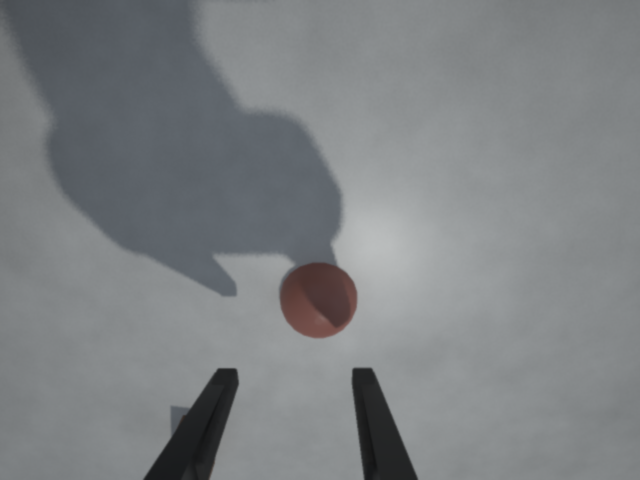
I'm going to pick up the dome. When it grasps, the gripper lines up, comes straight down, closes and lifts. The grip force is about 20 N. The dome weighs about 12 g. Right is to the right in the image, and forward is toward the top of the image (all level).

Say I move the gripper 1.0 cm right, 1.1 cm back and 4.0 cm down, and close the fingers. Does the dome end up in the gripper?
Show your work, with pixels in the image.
Open fingertips: (277, 334) and (361, 334)
Their height above the table: 0.3 cm
Way in: clear.
The fingers overlap it by 0.7 cm from their tips.
They only catch its edge, so the first finger pushes it aside.
Answer: No.

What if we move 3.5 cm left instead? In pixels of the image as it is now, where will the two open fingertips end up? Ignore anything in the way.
(153, 376) and (266, 375)

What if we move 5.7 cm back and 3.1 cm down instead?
(262, 407) and (342, 407)
